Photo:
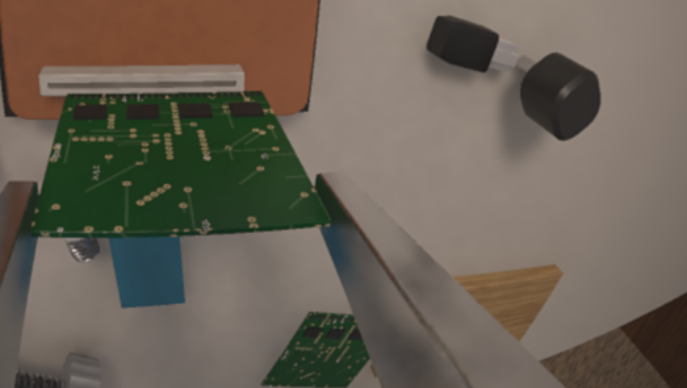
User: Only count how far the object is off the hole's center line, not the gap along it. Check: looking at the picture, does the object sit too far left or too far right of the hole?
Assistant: Too far right
